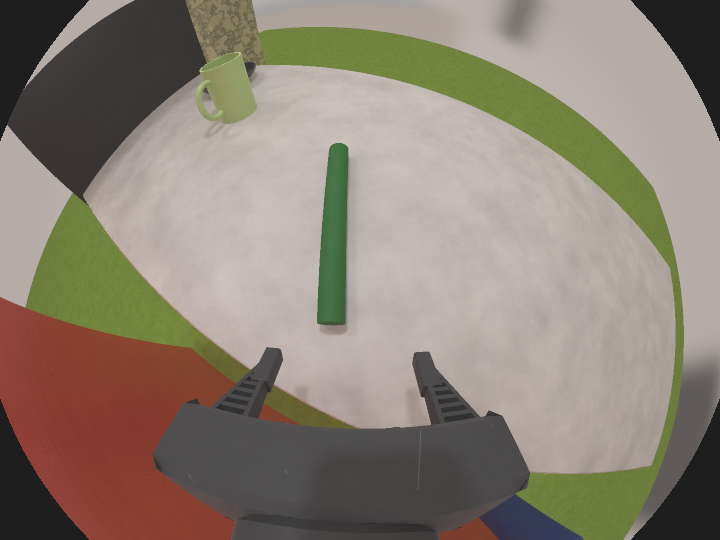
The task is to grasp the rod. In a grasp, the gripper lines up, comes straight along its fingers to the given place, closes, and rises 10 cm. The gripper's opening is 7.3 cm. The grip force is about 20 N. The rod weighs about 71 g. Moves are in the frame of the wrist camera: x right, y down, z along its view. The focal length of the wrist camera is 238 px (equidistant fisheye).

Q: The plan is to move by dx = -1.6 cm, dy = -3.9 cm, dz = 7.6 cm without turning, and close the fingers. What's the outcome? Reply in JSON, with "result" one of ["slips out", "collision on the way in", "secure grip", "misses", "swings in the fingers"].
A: {"result": "secure grip"}
